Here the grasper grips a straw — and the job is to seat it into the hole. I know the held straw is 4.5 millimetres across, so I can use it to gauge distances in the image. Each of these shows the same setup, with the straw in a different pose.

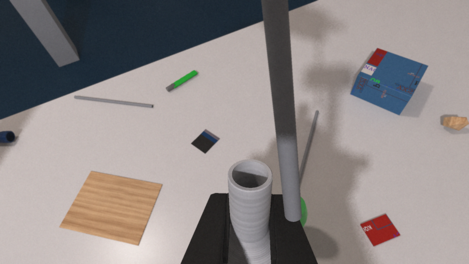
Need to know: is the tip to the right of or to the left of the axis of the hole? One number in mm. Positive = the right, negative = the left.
13.8
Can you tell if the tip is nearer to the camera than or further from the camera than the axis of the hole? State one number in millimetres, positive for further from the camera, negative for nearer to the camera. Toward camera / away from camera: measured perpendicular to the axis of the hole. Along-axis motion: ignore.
-21.7
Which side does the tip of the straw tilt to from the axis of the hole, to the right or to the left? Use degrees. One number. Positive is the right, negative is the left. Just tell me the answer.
9
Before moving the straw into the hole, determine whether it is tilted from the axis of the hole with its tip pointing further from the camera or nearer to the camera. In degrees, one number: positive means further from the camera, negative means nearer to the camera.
-5

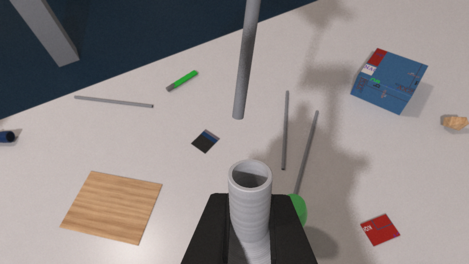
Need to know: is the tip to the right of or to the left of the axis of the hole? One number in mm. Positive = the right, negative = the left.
-4.3
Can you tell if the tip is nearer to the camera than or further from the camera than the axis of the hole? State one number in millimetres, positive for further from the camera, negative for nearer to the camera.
20.5
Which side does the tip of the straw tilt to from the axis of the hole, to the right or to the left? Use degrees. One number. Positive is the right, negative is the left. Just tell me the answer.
-8
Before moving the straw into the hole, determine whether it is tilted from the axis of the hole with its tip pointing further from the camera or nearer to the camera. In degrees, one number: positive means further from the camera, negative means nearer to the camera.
-7

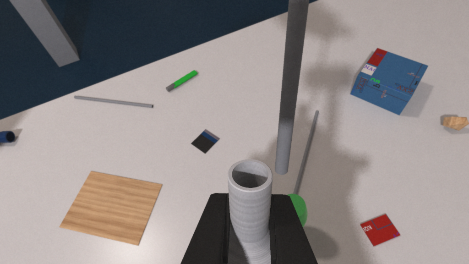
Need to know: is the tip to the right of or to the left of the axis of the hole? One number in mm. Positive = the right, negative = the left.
10.7
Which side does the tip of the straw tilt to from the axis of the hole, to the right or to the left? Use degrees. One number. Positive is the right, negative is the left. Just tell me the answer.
0
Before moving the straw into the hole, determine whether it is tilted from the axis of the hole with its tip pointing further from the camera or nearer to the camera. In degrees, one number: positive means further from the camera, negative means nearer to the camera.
0

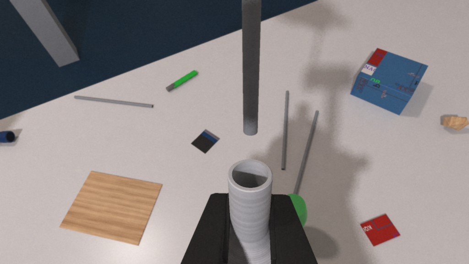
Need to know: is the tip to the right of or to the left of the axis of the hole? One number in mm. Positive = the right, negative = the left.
0.0
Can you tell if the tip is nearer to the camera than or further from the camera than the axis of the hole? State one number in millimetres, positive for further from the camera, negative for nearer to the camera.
0.0
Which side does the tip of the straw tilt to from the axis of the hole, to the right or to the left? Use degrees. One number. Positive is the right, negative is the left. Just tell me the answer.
0
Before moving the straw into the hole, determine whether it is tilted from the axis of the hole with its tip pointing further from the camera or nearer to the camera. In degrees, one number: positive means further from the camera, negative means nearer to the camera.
0

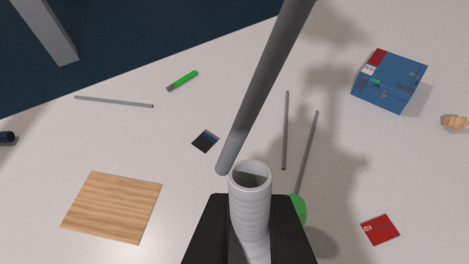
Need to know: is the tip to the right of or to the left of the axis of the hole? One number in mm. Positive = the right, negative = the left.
-9.0
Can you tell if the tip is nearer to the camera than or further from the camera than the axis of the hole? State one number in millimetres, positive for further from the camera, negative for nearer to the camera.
-10.0
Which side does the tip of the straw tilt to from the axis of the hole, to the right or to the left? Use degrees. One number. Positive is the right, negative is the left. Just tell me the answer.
-17
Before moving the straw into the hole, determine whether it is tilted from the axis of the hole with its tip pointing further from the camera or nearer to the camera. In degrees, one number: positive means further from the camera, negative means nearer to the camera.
14
